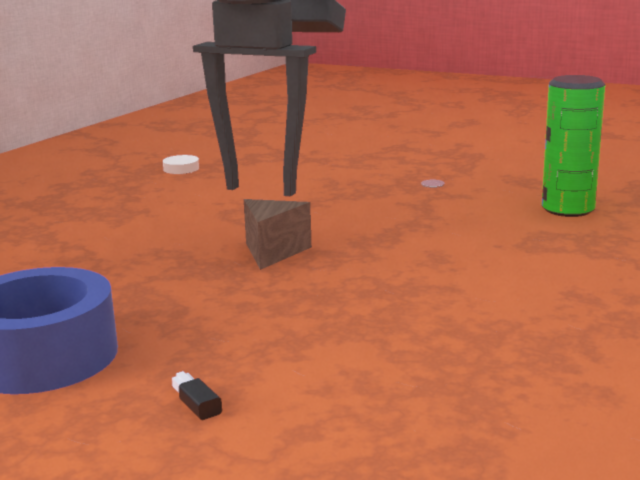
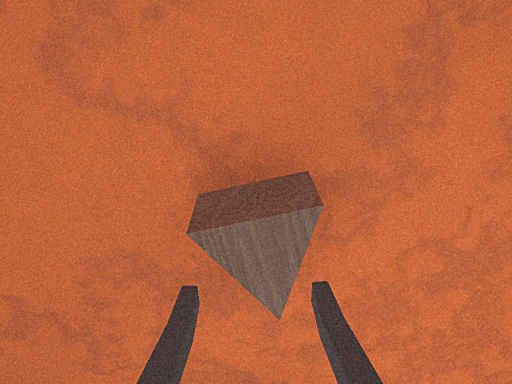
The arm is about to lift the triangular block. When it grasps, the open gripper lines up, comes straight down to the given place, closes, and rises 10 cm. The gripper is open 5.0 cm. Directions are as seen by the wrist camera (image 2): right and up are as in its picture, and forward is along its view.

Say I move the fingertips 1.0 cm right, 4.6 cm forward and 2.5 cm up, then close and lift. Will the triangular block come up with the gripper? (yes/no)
no
